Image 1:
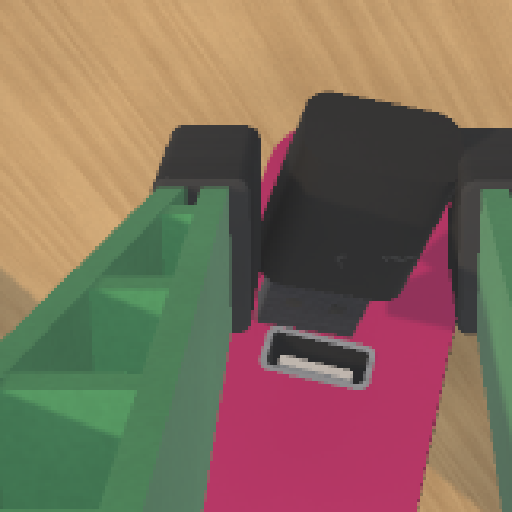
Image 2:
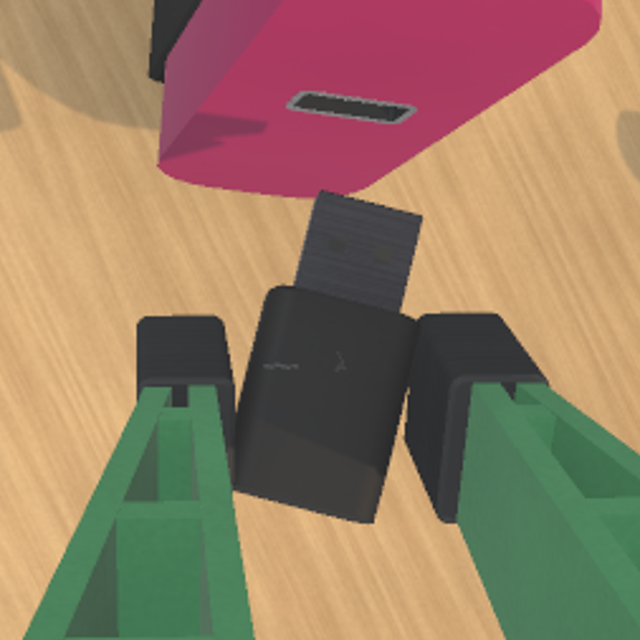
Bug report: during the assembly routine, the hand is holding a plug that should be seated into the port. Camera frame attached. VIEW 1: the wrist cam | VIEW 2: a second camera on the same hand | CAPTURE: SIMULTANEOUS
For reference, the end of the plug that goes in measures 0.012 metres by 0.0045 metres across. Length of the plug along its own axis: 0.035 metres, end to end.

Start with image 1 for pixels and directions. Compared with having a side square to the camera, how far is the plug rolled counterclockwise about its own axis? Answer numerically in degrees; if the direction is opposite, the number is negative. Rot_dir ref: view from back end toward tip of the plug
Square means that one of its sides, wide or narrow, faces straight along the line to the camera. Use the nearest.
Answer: 18.4

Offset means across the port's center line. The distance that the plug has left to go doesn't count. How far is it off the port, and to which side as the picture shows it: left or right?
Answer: 2 mm to the left

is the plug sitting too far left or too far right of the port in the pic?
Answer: too far left

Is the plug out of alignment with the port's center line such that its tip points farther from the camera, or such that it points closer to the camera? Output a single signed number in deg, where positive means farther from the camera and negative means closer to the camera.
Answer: 0.7

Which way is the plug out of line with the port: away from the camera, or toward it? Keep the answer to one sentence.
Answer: It is out of line toward the camera.

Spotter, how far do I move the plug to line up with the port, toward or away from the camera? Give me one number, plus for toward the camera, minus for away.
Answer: -2 mm

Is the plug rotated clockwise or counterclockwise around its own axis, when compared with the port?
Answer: Counterclockwise

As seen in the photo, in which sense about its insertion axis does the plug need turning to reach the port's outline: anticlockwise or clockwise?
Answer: clockwise

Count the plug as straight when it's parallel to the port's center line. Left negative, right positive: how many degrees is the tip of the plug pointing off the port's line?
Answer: -10.2°

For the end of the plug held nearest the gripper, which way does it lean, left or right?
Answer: right
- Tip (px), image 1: (304, 315)
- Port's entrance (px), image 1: (317, 357)
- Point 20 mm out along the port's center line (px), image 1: (330, 264)
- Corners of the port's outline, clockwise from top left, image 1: (274, 330), (370, 352), (361, 385), (265, 363)
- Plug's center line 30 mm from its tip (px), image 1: (372, 165)
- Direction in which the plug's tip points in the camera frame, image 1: [-0.28, 0.58, 0.76]
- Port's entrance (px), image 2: (351, 107)
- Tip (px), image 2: (368, 207)
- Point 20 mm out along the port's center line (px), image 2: (339, 278)
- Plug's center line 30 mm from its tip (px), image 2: (305, 462)
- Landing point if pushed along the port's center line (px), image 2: (375, 103)
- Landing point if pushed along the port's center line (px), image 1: (298, 370)

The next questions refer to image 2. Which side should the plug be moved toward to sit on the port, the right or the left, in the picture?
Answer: left
